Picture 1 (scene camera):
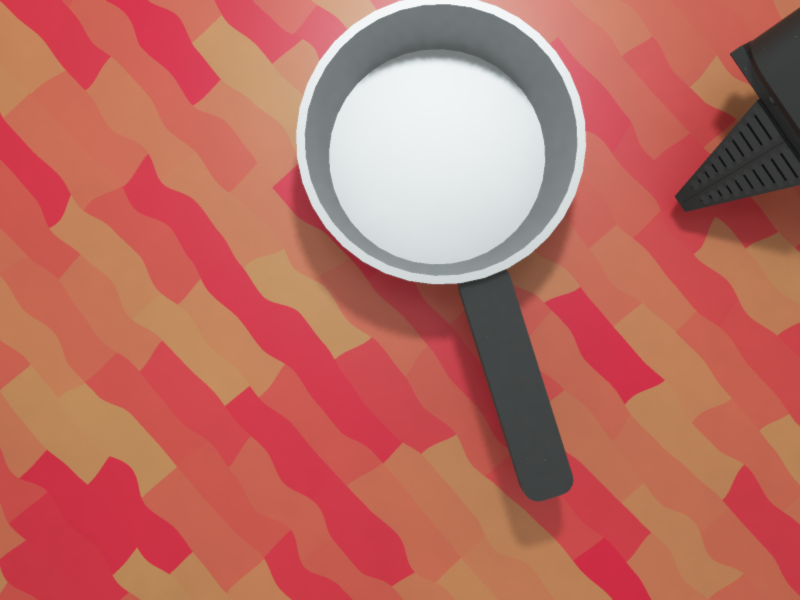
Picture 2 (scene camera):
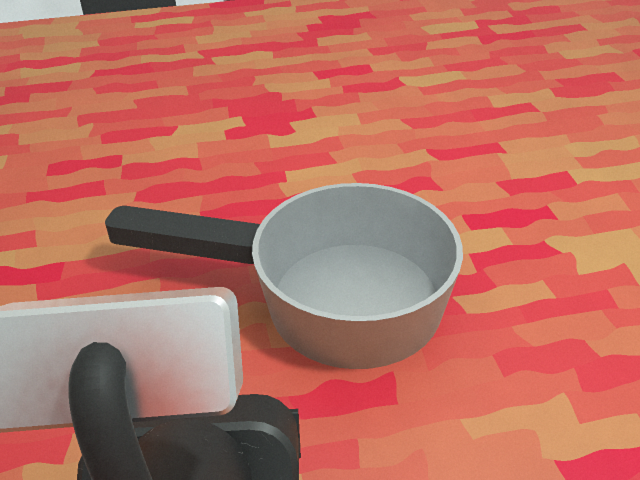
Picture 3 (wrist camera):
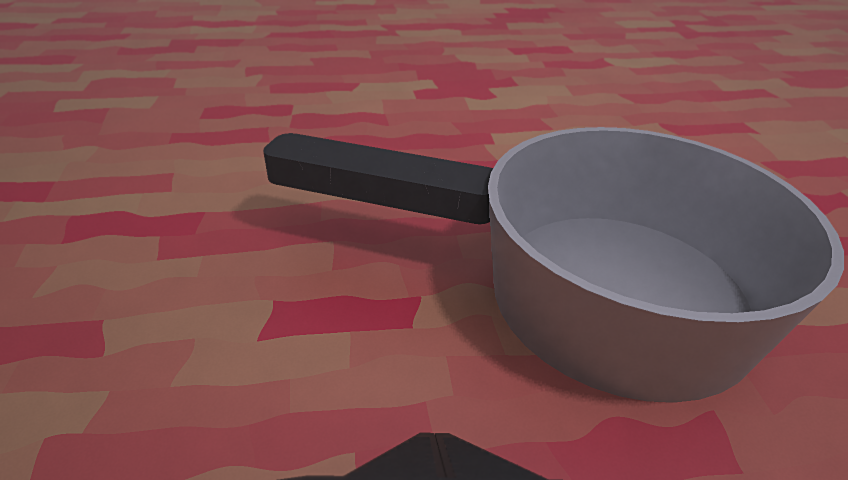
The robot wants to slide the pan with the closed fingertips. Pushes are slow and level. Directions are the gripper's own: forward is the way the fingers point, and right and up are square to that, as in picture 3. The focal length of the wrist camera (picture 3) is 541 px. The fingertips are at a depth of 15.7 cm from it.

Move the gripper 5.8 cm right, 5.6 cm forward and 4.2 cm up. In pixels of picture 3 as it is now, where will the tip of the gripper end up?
[578, 287]

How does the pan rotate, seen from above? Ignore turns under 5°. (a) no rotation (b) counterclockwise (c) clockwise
a
